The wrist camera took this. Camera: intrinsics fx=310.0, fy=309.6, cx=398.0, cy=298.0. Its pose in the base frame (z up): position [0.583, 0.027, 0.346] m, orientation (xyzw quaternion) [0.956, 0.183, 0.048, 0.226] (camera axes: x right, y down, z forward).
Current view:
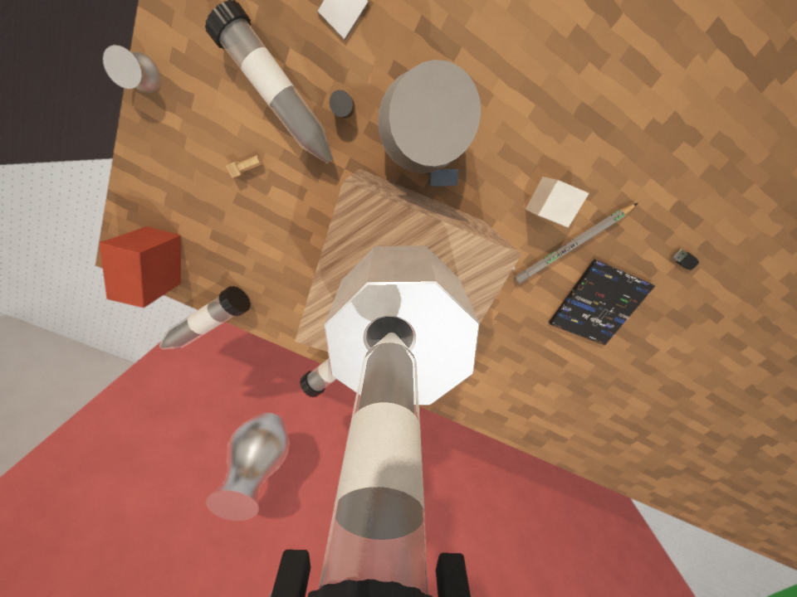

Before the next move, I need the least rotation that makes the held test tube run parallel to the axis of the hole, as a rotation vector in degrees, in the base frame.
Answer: [-1, 2, 0]

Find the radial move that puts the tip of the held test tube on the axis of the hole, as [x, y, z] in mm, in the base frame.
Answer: [0.8, -5.8, 0.0]

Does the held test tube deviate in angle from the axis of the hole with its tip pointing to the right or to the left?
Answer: right

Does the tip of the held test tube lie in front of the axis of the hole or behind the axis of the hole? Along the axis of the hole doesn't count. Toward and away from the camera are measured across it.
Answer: in front

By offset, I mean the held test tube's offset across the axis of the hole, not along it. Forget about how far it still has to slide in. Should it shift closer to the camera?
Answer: No

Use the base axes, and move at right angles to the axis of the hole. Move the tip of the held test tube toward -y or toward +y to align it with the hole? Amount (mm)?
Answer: -y, 5.8 mm

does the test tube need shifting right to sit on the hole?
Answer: no

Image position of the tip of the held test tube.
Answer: (391, 337)

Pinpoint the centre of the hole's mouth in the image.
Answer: (389, 338)

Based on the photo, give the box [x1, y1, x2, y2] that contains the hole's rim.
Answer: [366, 318, 413, 357]

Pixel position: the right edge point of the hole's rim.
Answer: (413, 339)

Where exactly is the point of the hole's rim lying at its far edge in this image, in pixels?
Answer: (389, 357)

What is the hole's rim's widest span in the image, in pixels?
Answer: 47 px

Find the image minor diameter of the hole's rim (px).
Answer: 39 px

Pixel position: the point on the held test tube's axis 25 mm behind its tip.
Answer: (389, 364)

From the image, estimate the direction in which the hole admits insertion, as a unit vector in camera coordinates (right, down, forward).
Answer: [-0.01, -0.45, 0.89]

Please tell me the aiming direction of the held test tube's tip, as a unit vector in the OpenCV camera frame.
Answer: [0.02, -0.45, 0.89]

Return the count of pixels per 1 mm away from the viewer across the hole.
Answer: 1.3

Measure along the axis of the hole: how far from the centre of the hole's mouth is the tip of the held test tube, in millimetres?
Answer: 7.3 mm

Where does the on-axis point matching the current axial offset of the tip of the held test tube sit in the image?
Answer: (389, 345)

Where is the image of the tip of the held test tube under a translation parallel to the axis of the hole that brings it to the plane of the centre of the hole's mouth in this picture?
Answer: (391, 330)
